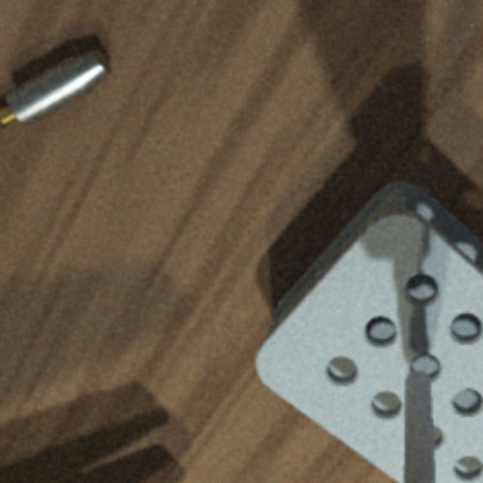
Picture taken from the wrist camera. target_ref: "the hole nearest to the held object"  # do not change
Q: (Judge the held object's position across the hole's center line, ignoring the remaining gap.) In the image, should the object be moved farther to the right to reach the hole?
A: Yes

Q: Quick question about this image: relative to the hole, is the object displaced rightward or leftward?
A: It's displaced leftward.

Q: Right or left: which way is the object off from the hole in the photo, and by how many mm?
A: Left, 1.8 mm
